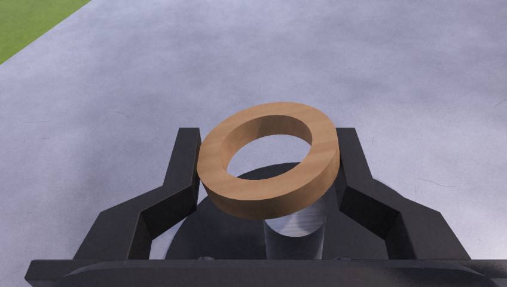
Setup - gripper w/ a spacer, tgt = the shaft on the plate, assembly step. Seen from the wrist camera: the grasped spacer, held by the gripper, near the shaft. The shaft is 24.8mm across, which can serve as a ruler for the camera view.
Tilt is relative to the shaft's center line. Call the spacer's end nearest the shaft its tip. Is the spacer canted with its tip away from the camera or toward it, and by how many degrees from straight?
Tip toward the camera, 5°

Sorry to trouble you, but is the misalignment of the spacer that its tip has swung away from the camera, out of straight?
No

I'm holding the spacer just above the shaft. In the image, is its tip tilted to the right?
Yes

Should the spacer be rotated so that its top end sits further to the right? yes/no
yes

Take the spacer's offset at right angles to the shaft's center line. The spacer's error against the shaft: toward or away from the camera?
Away

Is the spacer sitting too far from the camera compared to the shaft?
Yes

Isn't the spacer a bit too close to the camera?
No

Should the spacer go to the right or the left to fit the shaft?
It should go to the right.
